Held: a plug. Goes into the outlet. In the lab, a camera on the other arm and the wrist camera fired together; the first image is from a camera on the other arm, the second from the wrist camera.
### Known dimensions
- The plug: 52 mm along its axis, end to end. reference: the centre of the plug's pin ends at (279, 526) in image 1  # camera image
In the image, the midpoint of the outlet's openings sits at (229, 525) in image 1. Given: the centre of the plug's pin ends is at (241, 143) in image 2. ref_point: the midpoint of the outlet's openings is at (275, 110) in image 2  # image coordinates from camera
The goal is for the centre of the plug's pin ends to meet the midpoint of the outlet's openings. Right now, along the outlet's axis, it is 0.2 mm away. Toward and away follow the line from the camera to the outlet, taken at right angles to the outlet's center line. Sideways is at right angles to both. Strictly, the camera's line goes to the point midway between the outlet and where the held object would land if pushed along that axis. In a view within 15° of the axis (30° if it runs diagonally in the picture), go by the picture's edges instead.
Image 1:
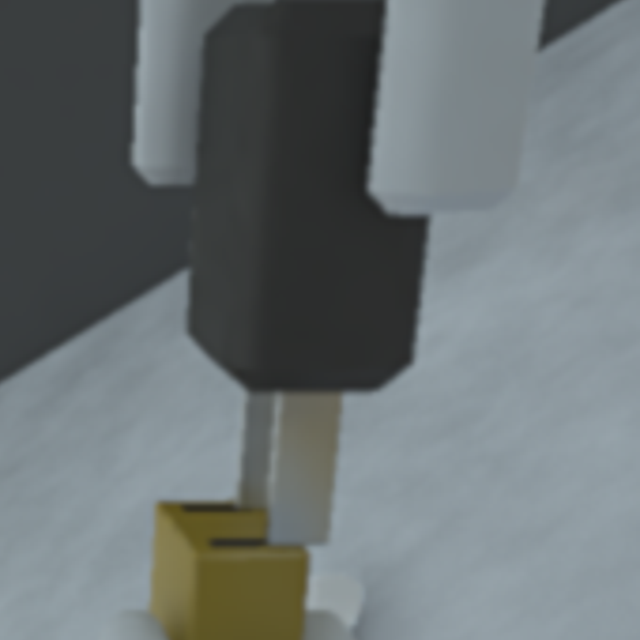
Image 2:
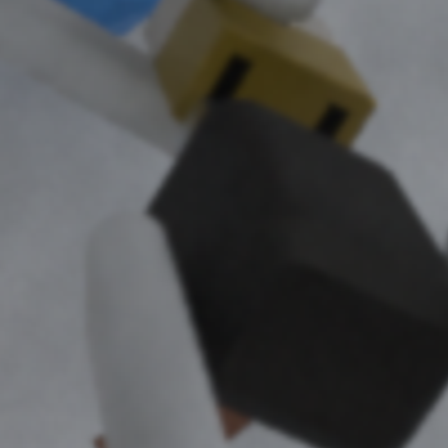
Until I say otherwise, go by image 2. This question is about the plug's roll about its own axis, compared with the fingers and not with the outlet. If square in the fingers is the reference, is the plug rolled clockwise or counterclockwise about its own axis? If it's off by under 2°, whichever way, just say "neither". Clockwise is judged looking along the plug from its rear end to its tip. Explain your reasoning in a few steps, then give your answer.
Across its tip, its midline runs from (227, 167) to (255, 120)
Square in the fingers, that would run from (239, 170) to (243, 117)
So it's rolled about 27° clockwise
So: Clockwise
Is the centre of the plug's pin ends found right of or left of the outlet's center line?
Left
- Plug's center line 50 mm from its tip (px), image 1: (322, 22)
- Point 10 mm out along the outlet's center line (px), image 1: (236, 433)
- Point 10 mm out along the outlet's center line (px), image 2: (292, 144)
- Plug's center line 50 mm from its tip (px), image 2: (333, 351)
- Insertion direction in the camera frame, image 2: [-0.05, -0.41, 0.91]
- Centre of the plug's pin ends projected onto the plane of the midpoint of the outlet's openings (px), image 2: (241, 143)
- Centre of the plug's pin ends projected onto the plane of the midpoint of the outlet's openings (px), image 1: (279, 528)
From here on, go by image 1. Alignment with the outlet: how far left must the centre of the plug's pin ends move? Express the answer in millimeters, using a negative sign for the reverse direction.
5.2
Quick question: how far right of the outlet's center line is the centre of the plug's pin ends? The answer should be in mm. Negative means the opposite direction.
5.2
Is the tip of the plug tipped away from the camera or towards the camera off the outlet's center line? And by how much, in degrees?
0°
